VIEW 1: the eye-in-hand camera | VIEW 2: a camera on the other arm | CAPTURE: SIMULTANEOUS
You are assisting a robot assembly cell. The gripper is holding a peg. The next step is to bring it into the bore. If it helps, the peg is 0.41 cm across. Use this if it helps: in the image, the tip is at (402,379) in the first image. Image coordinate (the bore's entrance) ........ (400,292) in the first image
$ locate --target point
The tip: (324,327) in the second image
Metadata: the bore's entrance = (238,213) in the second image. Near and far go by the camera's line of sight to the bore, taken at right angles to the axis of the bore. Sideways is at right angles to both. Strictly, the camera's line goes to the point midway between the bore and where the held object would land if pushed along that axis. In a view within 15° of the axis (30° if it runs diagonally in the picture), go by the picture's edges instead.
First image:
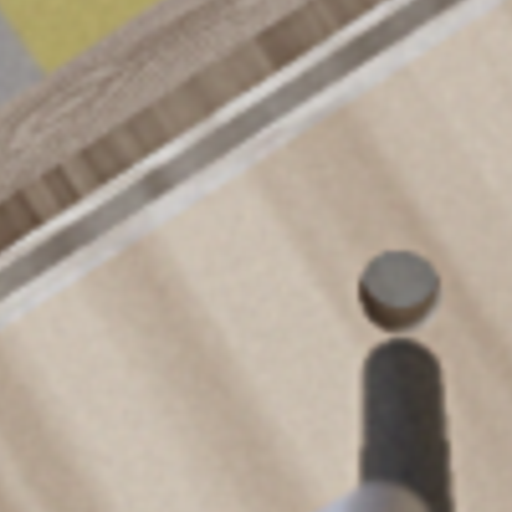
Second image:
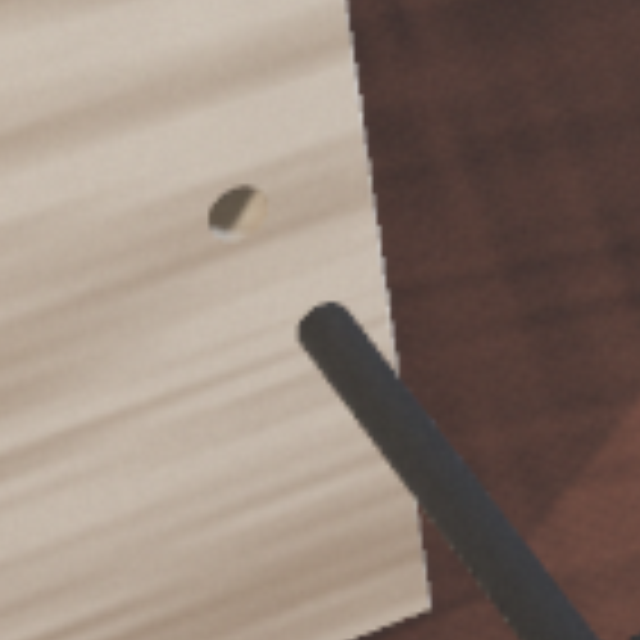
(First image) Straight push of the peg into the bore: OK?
Yes. It's lined up and straight, so guide it straight in.
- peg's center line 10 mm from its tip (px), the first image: (404,449)
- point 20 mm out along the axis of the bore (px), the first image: (404,413)
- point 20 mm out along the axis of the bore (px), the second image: (353,366)
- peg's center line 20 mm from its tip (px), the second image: (448,491)
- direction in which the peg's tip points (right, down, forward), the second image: [-0.45, -0.61, 0.65]
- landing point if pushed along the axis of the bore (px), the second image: (238,213)
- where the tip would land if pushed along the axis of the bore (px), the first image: (399,291)
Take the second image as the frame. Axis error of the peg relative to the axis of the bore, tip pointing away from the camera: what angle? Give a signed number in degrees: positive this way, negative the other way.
0
